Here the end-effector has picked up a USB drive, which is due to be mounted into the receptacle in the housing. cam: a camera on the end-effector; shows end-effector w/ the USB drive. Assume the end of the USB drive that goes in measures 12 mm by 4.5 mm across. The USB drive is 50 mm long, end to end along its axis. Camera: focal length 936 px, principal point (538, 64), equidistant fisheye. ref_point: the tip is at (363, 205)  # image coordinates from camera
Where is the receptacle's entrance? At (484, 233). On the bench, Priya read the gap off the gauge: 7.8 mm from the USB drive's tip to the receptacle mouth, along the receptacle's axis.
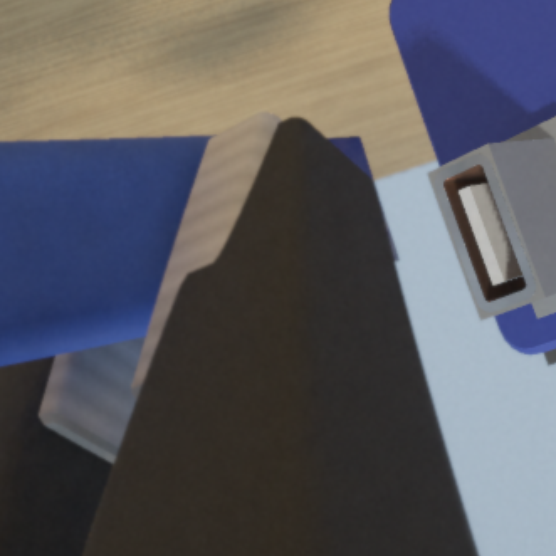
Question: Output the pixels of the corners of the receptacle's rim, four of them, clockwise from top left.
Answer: (442, 181), (481, 162), (528, 288), (486, 303)

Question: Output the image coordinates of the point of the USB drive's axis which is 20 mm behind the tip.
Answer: (195, 228)

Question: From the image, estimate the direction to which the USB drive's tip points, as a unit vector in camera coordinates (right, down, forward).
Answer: [0.48, 0.03, 0.88]

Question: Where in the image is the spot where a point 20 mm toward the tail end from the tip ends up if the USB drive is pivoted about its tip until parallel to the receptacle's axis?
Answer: (195, 228)

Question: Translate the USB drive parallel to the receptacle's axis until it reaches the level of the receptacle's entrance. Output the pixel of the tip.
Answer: (414, 197)

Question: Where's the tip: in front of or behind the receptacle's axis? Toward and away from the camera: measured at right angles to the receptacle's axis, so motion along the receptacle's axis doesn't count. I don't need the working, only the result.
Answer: behind

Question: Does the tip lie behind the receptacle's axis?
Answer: yes

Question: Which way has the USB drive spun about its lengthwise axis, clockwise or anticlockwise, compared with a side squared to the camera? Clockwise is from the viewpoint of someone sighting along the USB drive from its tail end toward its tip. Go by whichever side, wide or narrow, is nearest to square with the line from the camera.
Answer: anticlockwise

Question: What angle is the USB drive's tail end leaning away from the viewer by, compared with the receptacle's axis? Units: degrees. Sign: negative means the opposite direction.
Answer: 0.0

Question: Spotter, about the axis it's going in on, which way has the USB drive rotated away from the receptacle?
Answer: Clockwise
